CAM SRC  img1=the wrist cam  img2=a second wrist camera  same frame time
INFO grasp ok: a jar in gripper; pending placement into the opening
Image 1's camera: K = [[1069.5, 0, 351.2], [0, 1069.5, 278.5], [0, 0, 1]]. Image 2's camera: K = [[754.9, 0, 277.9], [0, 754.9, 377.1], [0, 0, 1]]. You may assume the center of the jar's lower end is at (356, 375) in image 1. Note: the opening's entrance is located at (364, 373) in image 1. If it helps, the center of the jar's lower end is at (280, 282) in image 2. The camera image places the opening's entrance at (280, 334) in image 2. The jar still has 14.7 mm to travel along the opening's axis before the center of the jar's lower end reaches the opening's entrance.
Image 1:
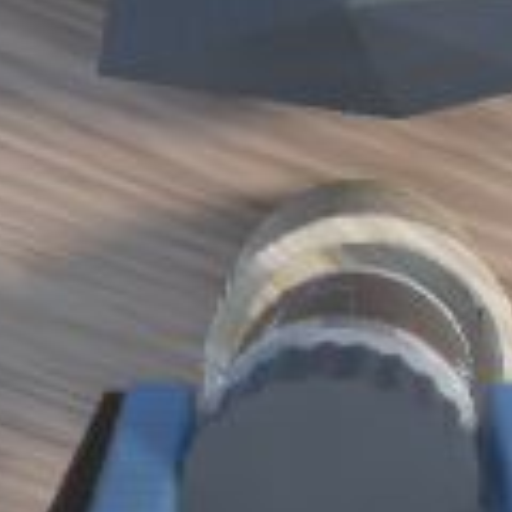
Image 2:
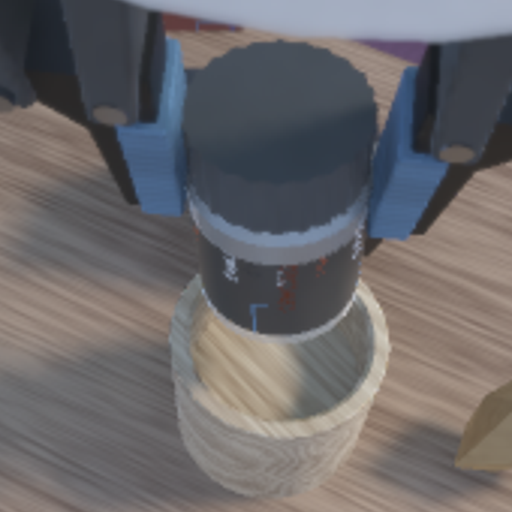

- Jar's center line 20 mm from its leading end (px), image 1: (346, 425)
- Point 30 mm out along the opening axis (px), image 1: (369, 444)
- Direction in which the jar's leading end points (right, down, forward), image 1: [0.06, -0.22, 0.97]
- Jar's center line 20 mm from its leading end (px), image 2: (279, 222)
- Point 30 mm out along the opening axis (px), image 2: (291, 257)
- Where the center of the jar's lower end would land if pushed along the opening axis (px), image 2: (275, 317)
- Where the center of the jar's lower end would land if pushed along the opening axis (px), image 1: (354, 346)
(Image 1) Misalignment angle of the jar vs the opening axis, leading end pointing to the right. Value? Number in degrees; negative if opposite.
4
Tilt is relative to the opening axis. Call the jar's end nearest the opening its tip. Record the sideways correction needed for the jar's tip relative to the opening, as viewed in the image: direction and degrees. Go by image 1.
Left, 4°
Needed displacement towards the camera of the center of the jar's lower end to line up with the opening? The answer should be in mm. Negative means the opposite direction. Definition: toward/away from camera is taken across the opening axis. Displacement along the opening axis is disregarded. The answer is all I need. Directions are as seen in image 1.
-4.5
